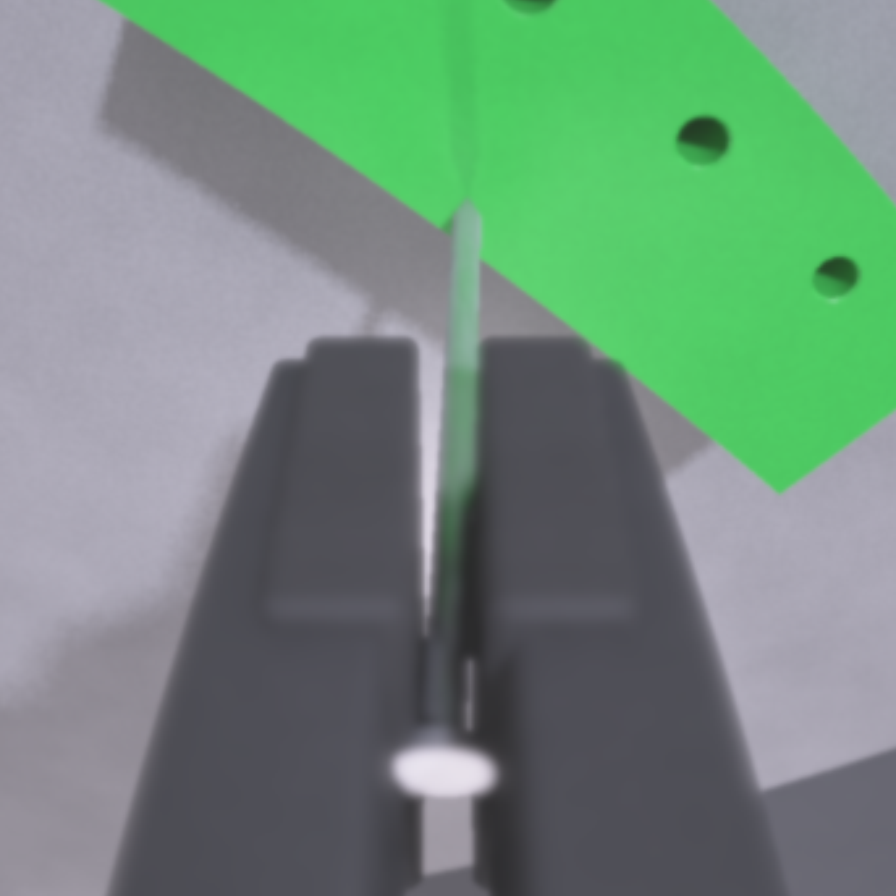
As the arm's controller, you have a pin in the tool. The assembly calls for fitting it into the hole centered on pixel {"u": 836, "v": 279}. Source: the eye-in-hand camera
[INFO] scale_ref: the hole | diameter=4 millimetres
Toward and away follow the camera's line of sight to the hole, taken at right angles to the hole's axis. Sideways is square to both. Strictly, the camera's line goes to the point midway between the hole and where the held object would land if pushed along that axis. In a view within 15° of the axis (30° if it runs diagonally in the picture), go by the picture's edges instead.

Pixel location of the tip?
[467, 198]

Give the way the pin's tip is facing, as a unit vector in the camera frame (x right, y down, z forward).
[0.04, -0.76, 0.65]

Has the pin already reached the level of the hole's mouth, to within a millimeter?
Yes

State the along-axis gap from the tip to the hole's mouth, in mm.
0

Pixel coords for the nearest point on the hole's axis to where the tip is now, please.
[837, 280]

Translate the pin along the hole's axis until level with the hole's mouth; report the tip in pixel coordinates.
[467, 197]

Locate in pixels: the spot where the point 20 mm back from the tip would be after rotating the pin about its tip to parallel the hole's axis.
[473, 352]

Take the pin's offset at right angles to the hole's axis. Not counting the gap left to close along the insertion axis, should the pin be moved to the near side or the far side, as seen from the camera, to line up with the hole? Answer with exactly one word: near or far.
far

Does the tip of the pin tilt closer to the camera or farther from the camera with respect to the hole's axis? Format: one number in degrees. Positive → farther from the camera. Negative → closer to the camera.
-2.7

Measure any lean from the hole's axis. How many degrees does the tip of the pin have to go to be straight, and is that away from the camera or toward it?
2.7°, away from the camera

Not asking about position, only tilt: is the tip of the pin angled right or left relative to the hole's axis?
Right

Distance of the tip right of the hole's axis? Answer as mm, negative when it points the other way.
-24

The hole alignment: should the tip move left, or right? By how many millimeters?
24 mm right

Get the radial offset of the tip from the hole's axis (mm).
31
